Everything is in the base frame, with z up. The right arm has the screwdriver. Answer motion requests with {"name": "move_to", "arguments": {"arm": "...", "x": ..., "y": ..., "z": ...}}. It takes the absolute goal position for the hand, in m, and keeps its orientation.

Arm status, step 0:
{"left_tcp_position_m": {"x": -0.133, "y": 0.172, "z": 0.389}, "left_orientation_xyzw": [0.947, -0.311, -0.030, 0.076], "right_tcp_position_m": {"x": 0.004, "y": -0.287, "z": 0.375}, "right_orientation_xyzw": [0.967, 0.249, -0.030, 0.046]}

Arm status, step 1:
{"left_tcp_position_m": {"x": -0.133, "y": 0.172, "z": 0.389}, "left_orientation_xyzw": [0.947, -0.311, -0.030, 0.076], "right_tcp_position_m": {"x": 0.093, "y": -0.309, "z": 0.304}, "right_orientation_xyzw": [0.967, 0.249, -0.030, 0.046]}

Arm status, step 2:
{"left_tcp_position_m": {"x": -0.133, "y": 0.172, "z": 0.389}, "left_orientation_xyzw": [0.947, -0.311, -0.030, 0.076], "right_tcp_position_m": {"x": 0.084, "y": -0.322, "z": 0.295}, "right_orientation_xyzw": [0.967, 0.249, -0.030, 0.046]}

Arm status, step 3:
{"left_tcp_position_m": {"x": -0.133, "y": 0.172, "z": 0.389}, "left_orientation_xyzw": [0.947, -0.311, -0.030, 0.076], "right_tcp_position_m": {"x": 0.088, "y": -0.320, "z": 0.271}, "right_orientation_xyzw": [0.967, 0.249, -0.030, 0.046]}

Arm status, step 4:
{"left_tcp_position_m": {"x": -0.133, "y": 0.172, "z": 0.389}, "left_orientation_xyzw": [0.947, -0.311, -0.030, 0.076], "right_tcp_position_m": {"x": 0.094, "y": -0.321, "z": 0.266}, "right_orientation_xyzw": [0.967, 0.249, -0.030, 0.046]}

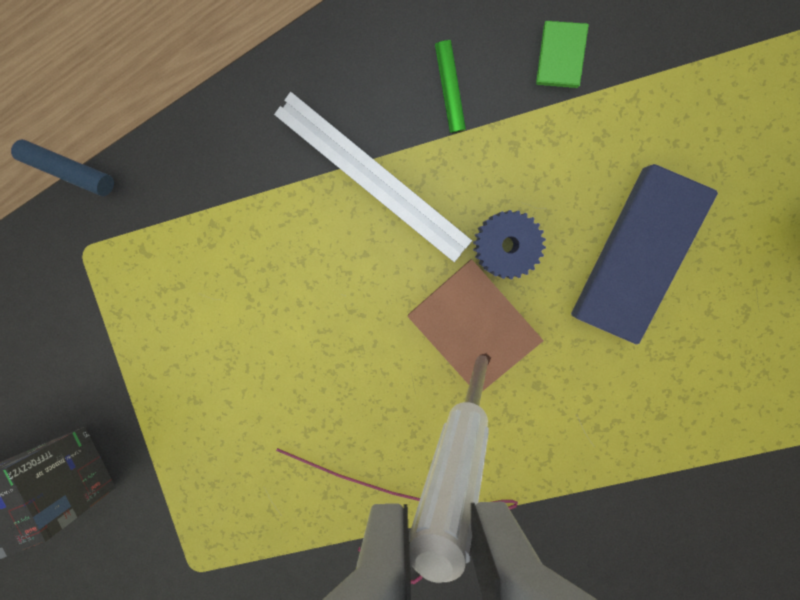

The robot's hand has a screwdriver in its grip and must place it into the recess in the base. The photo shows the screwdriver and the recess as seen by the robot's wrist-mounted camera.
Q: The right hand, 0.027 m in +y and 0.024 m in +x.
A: {"name": "move_to", "arguments": {"arm": "right", "x": 0.118, "y": -0.294, "z": 0.266}}
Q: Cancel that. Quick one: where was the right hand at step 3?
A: {"x": 0.088, "y": -0.320, "z": 0.271}
